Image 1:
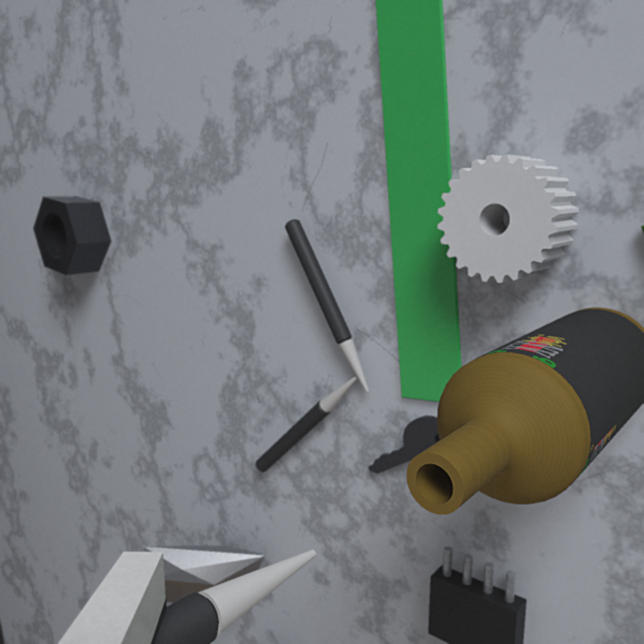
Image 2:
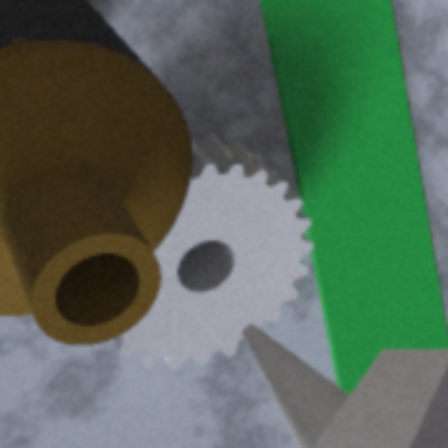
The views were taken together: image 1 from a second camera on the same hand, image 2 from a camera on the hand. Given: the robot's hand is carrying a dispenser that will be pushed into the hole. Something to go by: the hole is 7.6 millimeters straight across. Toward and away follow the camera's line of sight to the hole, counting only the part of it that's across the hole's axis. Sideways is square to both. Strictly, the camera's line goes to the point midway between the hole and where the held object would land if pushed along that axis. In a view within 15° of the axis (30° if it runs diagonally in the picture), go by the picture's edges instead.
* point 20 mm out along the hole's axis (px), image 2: (144, 382)
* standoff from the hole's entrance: 25.1 mm
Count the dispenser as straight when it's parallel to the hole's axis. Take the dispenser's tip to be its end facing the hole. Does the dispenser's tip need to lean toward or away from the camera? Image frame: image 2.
It needs to lean away from the camera.
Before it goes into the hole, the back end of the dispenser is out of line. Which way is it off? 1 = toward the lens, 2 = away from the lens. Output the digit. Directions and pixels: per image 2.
2
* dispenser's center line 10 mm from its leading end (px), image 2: (295, 385)
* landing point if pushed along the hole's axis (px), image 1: (397, 494)
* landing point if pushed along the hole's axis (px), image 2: (176, 226)
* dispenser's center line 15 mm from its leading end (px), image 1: (241, 594)
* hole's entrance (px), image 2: (98, 289)
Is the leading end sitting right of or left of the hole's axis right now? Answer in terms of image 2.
right
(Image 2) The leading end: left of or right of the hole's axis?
right
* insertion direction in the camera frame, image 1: [0.62, -0.16, 0.77]
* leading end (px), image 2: (249, 330)
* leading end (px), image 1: (313, 553)
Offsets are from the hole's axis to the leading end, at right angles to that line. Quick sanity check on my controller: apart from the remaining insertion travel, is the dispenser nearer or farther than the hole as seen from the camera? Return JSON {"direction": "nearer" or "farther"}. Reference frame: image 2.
{"direction": "nearer"}
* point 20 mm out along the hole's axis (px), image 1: (372, 529)
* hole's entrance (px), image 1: (434, 483)
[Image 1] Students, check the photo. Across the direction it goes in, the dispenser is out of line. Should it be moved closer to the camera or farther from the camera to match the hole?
Closer
